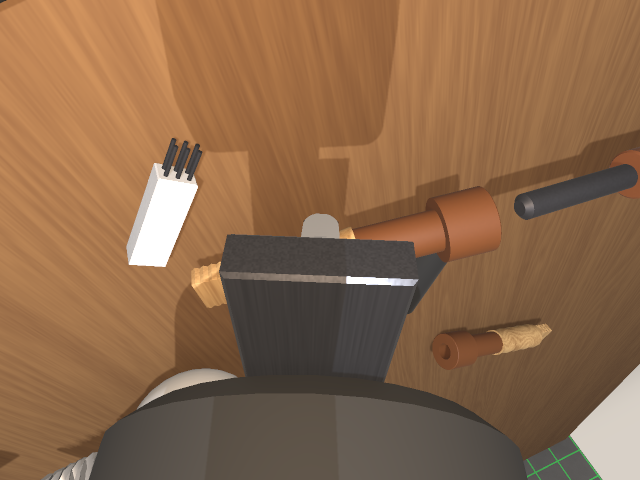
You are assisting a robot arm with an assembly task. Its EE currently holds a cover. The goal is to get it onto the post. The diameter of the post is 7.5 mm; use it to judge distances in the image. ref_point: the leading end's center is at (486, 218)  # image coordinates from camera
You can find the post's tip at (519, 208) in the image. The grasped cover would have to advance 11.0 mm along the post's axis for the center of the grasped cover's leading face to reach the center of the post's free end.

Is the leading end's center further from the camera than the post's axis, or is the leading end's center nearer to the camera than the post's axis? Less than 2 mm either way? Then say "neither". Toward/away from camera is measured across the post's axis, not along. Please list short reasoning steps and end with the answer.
Leading end at (486, 218), post at (519, 208)
Gap along the axis ≈ 11.0 mm
Pushed straight on, it lands at (519, 208)
Its miss has a component of 0.0 px further from the camera
Scale that way ≈ 2.5 px/mm
Offset = 0.0 / 2.5 = 0.0 mm
Answer: neither

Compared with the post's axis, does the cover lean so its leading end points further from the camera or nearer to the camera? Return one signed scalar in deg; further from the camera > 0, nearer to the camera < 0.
-13

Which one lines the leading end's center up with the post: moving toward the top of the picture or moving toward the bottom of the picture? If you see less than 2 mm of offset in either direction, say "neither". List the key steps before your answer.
Leading end at (486, 218), post at (519, 208)
Gap along the axis ≈ 11.0 mm
Pushed straight on, it lands at (519, 208)
Its miss has a component of 0.0 px toward the bottom of the picture
Scale that way ≈ 3.63 px/mm
Offset = 0.0 / 3.63 = 0.0 mm
Answer: neither

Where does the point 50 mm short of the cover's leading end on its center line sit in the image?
(306, 262)

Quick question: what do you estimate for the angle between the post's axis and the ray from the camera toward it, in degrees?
51 degrees

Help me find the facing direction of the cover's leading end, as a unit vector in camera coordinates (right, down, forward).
[0.97, -0.24, 0.02]

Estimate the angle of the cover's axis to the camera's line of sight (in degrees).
68 degrees

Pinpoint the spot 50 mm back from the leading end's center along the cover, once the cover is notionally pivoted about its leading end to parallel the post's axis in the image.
(312, 270)

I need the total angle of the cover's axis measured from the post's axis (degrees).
14 degrees
